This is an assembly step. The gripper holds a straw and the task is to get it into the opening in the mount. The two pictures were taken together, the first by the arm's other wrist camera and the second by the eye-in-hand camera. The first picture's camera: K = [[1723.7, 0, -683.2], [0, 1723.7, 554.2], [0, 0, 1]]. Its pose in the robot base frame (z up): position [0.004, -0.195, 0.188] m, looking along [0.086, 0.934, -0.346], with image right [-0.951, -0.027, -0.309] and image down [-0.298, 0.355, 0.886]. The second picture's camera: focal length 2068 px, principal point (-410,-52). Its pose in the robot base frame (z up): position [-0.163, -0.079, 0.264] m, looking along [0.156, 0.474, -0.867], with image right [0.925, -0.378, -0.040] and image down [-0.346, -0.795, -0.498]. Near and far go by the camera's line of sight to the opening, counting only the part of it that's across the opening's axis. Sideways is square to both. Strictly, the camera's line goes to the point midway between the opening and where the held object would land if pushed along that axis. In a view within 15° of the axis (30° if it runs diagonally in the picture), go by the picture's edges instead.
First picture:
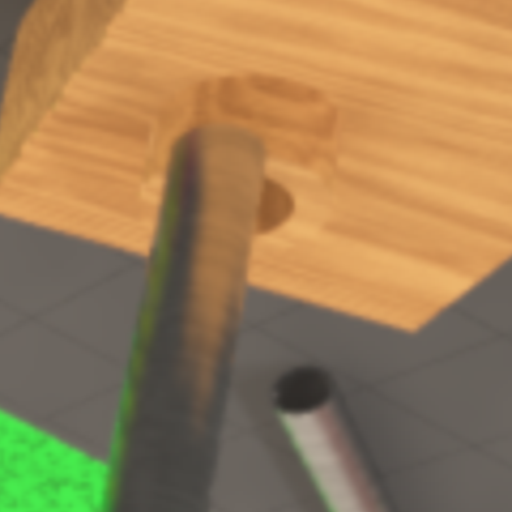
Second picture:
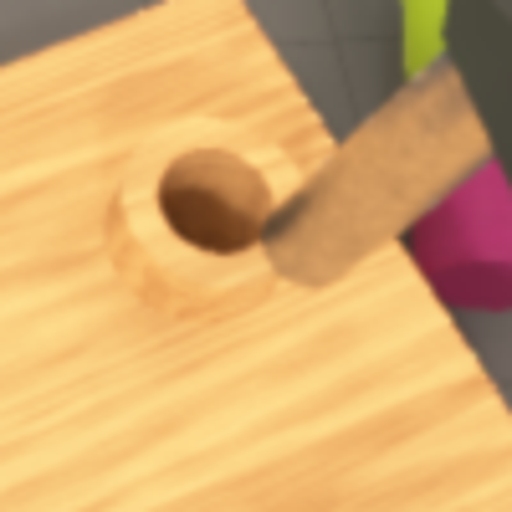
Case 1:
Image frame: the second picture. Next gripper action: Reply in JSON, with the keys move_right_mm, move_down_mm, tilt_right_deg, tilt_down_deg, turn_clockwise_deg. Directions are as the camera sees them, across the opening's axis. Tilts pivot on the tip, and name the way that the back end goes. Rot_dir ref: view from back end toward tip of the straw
{"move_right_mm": -9.0, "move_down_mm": -5.6, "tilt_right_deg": -5, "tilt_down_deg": -4, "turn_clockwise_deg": 0}
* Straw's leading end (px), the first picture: (217,155)
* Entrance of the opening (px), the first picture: (232,206)
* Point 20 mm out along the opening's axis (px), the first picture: (211,346)
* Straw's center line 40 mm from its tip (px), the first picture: (168,430)
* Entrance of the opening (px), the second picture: (215,201)
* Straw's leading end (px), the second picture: (306,244)
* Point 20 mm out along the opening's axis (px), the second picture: (258,126)
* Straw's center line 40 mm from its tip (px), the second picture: (459,112)
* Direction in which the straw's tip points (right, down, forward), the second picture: [-0.05, 0.44, 0.90]
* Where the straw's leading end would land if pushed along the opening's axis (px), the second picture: (305,246)
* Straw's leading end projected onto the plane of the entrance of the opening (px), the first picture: (218,150)
